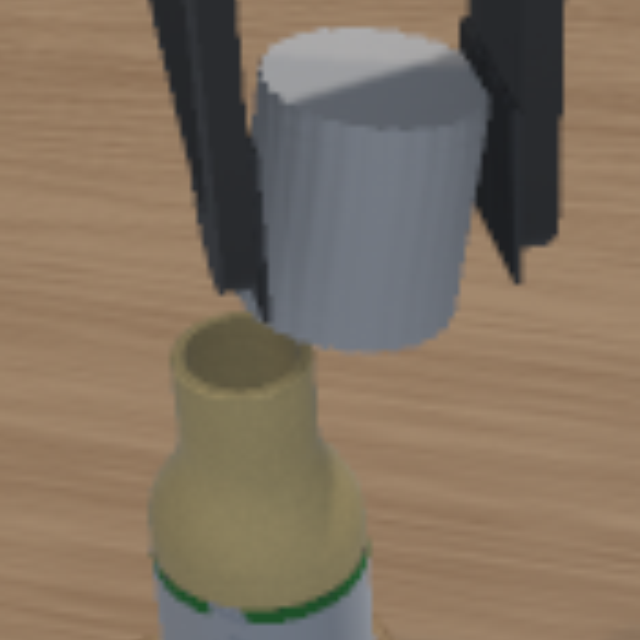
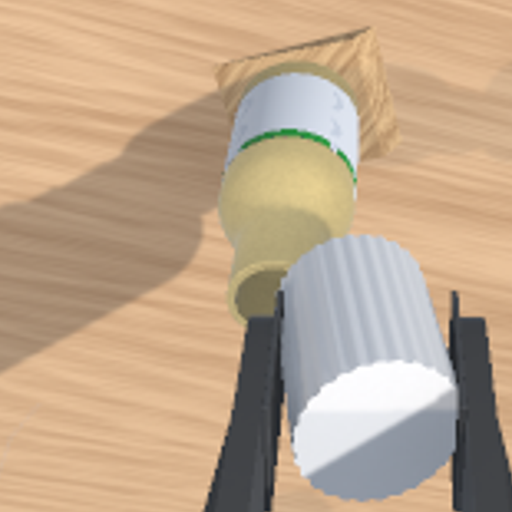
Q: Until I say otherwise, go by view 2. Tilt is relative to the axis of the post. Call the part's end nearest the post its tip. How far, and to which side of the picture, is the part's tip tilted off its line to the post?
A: 10° to the left
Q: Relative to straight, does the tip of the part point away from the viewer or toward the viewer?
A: away
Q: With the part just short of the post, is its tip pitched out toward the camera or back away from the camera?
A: Back away from the camera
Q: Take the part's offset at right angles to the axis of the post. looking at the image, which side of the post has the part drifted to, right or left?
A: right
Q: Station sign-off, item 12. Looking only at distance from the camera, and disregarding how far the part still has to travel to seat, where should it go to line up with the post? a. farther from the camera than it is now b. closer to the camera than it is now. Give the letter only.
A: a
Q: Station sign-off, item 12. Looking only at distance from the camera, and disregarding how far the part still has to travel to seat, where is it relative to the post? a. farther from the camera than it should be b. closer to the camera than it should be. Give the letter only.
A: b
